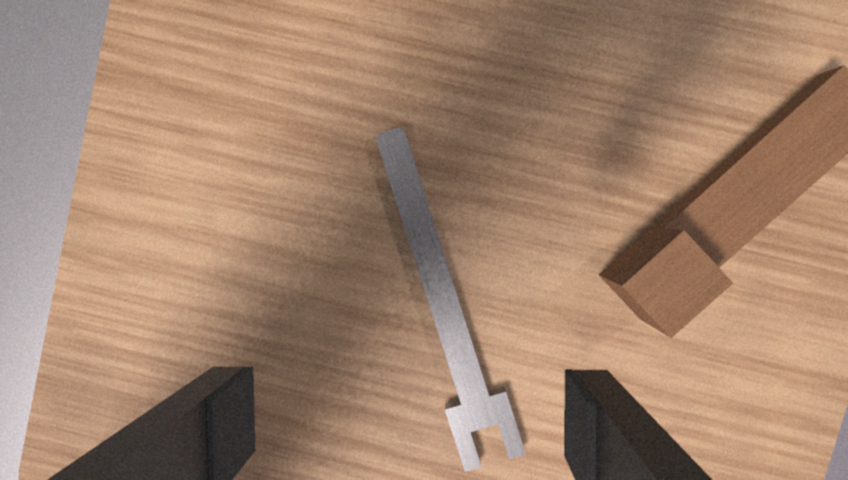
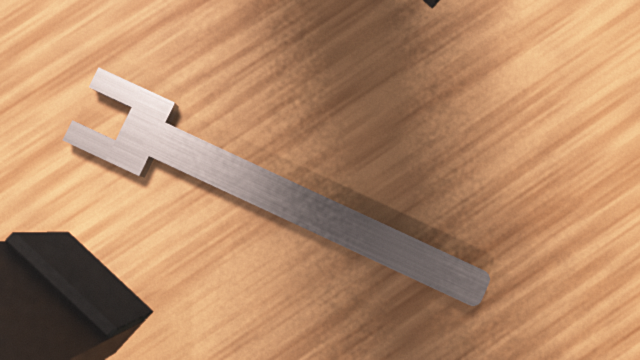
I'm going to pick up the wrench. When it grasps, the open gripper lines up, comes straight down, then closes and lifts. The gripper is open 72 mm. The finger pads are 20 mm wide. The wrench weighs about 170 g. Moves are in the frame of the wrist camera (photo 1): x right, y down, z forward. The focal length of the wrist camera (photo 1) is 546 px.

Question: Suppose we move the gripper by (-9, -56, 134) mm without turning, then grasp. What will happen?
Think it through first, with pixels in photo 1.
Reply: Open fingertips: (322, 206) and (472, 205)
Their height above the table: 3 mm
Way in: clear.
The fingers overlap it by 5 mm from their tips.
Width at the pads: 22 mm
Once gripped, the pads press on it head-on.
Weight: about 170 g
Center of mass: (447, 313), 54 mm horizontally from the middle of where it's gripped
The pads can hold that.
Answer: It's held firmly, and lifts cleanly.

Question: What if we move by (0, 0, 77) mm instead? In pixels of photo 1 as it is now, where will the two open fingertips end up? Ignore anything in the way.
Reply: (318, 345) and (510, 346)

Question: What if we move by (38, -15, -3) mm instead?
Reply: (418, 345) and (739, 347)

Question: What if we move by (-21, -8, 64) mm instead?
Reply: (251, 329) and (455, 330)
